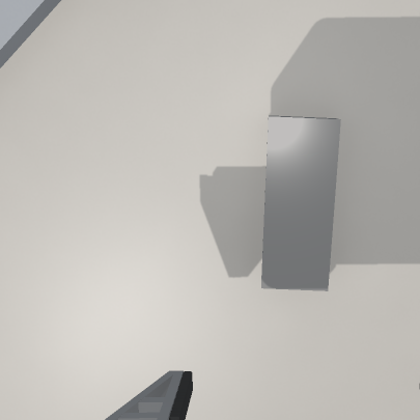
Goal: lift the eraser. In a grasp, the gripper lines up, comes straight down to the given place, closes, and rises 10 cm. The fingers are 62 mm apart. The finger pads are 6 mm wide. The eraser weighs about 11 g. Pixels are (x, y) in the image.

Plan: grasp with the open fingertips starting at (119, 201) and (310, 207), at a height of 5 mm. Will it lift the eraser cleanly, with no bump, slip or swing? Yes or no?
No
